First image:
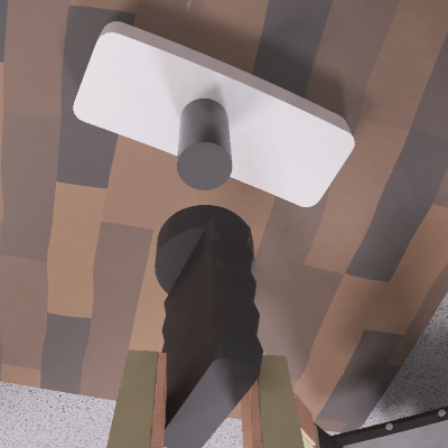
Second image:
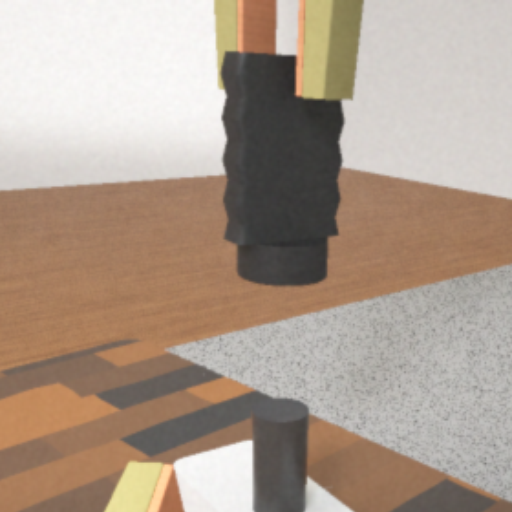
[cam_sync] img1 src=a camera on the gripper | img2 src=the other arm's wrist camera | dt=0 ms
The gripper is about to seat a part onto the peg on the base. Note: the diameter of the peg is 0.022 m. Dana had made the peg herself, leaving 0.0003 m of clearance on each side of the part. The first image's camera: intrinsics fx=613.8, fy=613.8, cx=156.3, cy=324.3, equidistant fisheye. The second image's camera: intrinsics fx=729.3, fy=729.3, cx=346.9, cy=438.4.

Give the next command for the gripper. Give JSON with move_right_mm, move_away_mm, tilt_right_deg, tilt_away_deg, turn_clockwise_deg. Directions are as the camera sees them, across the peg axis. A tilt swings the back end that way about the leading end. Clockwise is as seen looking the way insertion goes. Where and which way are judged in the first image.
{"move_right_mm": 0.0, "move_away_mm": 0.0, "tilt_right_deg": 0, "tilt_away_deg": 0, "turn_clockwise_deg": 0}
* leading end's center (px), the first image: x=205, y=244
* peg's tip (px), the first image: x=204, y=166
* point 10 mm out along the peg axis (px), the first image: x=204, y=179
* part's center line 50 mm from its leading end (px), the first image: x=205, y=356
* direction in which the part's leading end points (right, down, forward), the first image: [0.06, -0.69, 0.72]
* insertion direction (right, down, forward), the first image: [0.06, -0.69, 0.72]
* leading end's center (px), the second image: x=282, y=274
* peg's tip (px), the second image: x=280, y=409
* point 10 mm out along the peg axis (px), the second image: x=280, y=385
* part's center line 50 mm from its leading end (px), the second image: x=284, y=118
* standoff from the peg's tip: 52.3 mm
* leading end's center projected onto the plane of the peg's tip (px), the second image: x=280, y=409
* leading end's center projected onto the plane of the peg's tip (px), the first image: x=204, y=166

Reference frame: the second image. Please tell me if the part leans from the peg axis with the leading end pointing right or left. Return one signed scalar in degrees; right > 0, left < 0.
0
